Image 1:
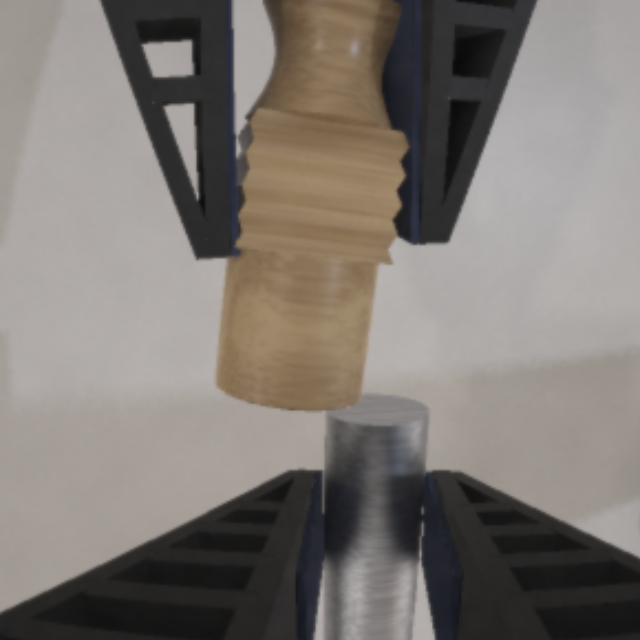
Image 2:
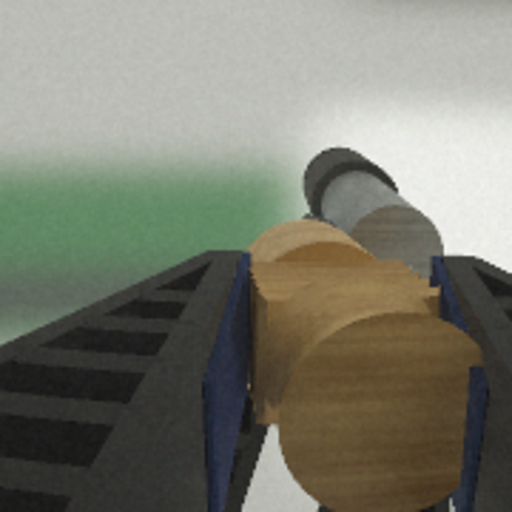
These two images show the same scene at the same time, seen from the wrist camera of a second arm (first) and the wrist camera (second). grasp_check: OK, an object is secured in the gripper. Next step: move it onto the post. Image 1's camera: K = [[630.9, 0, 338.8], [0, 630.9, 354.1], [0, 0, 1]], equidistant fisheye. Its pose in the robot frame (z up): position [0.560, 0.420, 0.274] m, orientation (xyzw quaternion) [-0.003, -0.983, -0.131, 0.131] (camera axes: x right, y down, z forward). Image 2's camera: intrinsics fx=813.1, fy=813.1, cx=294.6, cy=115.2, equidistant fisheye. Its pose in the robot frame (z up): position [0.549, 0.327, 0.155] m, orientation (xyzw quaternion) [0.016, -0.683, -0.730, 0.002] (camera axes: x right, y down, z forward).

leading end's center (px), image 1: (287, 389)
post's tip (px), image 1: (377, 408)
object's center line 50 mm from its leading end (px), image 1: (331, 41)
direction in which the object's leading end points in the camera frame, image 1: [-0.13, 0.97, 0.19]
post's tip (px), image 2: (394, 255)
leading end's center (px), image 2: (302, 286)
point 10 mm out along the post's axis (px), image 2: (404, 268)
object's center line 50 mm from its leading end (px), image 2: (379, 402)
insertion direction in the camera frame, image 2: [-0.03, -0.02, 1.00]
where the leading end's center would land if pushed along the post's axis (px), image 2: (301, 278)
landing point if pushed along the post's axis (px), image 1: (287, 423)
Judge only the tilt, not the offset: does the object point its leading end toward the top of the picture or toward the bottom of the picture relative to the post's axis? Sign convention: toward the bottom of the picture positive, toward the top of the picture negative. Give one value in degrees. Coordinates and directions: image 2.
0
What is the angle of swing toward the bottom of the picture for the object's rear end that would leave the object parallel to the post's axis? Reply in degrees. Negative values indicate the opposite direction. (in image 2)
0
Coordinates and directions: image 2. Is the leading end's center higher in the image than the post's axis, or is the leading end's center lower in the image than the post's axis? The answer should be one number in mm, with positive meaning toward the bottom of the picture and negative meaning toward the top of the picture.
4
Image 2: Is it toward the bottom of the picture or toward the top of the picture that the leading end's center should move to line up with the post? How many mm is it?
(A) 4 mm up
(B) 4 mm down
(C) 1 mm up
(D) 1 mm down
A
